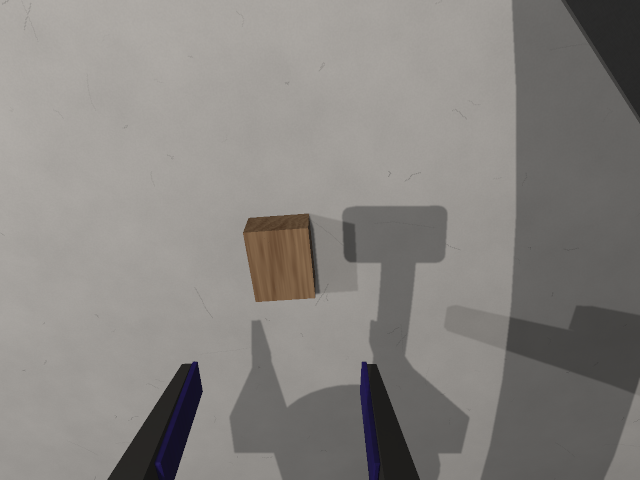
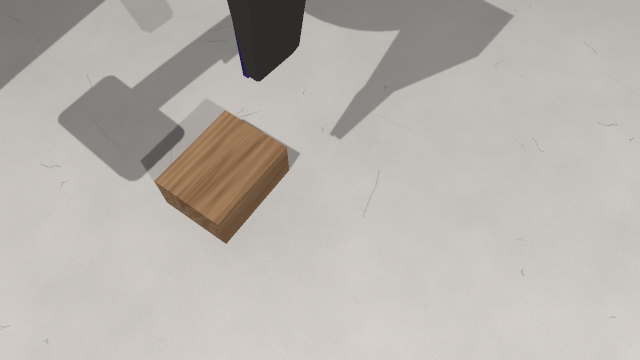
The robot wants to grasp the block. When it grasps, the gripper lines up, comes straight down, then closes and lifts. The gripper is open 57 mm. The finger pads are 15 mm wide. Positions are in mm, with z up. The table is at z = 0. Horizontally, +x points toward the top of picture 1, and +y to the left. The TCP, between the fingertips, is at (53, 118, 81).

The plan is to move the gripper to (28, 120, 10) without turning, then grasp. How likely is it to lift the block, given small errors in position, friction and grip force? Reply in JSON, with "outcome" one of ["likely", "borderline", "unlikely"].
{"outcome": "unlikely"}

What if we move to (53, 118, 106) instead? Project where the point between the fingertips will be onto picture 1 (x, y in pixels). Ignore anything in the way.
(273, 436)
